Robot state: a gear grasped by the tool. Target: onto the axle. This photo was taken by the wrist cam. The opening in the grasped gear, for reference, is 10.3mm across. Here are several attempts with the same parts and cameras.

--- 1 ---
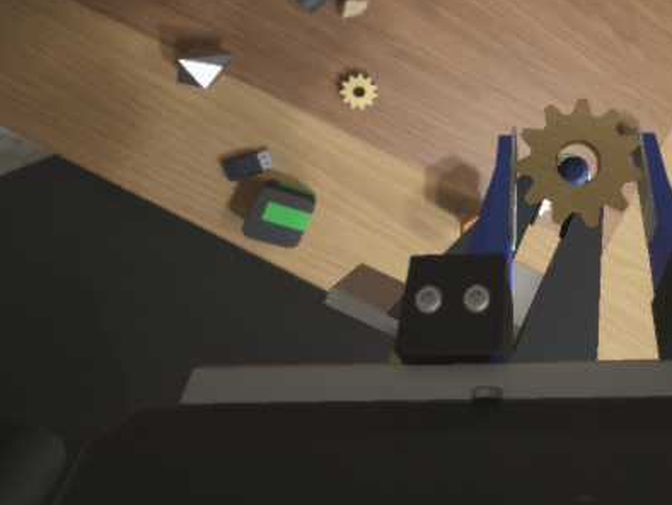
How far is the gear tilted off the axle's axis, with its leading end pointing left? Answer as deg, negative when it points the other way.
-1
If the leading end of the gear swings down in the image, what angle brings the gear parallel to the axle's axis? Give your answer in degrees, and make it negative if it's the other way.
0
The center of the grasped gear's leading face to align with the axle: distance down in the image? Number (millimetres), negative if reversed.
1
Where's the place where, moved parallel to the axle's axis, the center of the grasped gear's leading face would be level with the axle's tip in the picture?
(576, 165)
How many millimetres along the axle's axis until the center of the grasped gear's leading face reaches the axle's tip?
Can't tell exactly from nearly end-on: roughly 0 to 8 mm. A look from the side would settle it.

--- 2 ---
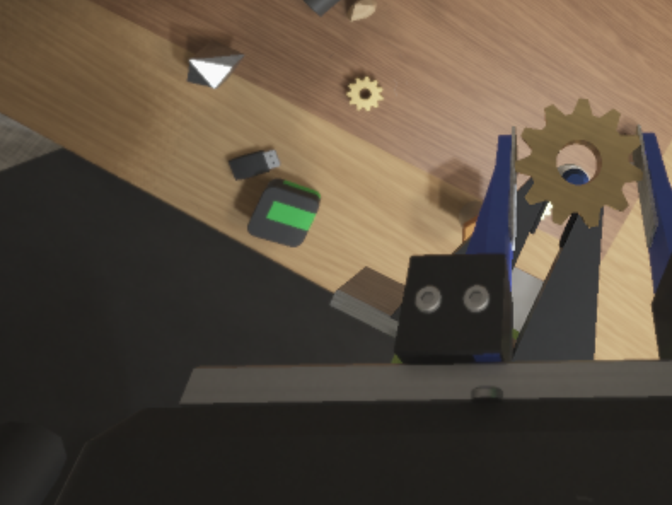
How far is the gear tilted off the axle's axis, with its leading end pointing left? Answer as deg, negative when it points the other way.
0
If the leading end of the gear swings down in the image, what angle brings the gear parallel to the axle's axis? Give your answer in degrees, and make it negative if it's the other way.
0
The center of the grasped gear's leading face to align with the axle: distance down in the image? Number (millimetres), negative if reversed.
4
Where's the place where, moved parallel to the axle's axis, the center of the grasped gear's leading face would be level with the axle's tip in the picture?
(574, 166)
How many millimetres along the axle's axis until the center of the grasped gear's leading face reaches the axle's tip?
Can't tell exactly from nearly end-on: roughly 0 to 12 mm. A look from the side would settle it.

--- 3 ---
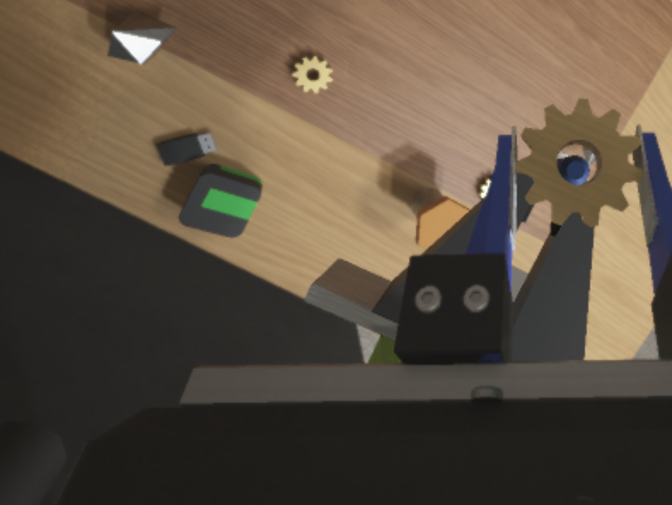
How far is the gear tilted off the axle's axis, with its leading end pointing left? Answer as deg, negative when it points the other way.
-7
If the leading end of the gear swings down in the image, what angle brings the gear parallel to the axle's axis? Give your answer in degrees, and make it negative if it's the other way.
-1
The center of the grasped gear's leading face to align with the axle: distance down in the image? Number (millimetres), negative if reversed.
1
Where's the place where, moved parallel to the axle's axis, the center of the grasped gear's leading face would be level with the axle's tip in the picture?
(573, 165)
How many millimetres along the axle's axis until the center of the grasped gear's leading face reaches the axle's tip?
Can't tell exactly from nearly end-on: roughly 0 to 9 mm. A look from the side would settle it.

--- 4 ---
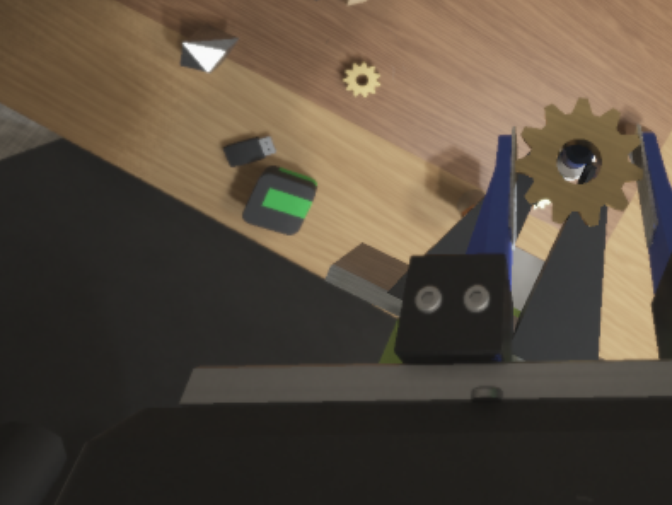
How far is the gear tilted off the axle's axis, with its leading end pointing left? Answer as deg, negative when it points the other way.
-1
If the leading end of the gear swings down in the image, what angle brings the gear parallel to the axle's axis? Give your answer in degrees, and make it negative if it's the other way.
-1
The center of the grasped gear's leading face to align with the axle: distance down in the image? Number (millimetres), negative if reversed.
-4
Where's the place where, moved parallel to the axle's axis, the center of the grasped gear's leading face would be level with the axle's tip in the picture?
(576, 165)
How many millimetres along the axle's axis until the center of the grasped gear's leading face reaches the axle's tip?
Can't tell exactly from nearly end-on: roughly 0 to 5 mm. A look from the side would settle it.

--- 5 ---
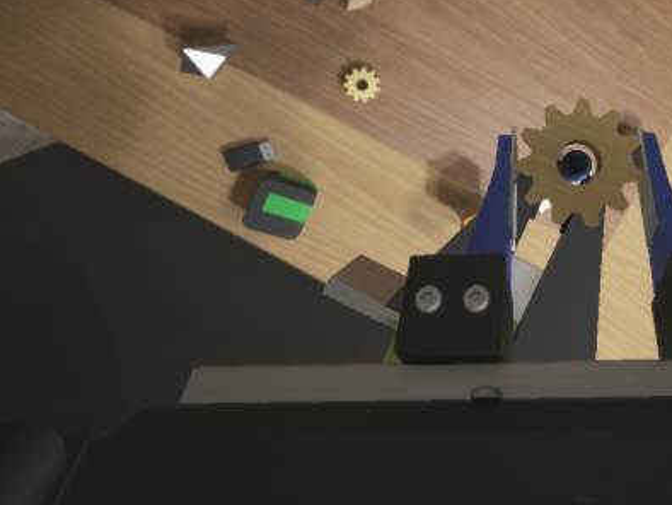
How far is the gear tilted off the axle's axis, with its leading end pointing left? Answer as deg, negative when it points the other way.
0
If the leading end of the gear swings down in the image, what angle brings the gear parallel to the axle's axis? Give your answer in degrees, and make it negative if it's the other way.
0
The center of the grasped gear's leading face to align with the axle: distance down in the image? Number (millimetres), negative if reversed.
0
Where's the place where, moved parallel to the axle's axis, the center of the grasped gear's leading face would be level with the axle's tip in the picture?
(575, 165)
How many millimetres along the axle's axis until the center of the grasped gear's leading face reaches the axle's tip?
Can't tell exactly from nearly end-on: roughly 0 to 6 mm. A look from the side would settle it.

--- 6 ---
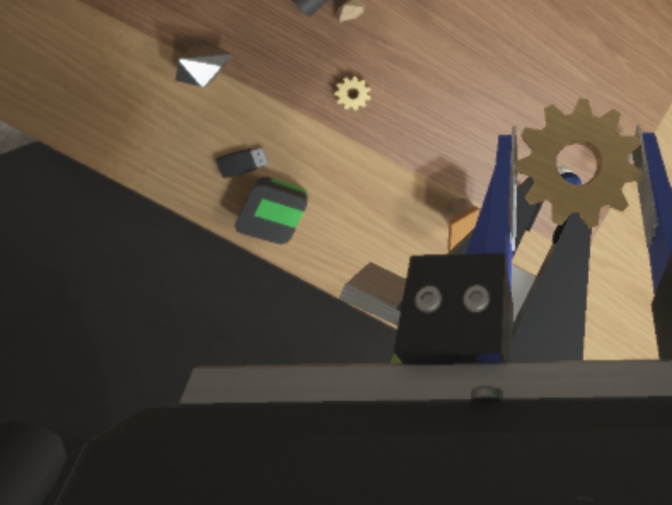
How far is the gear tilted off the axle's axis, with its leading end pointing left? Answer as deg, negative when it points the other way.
-2
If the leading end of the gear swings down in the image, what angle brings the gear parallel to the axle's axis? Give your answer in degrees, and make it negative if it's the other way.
0
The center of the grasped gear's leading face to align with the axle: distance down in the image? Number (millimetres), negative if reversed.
5
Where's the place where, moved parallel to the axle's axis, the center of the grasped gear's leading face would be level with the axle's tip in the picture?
(568, 168)
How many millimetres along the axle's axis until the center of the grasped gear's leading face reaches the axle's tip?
Can't tell exactly from nearly end-on: roughly 12 to 28 mm. A look from the side would settle it.

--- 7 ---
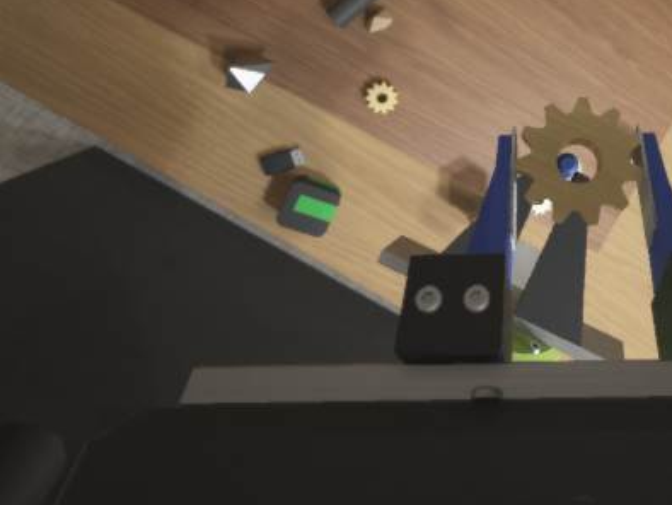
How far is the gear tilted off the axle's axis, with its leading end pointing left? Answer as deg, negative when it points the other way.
0
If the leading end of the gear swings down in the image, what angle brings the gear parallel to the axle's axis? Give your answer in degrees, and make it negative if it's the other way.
-1
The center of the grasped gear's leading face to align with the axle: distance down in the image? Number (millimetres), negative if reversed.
-4
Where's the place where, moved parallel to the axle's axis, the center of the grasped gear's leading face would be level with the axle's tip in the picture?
(568, 174)
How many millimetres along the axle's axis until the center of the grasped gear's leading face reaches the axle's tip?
Can't tell exactly from nearly end-on: roughly 38 to 57 mm. A look from the side would settle it.
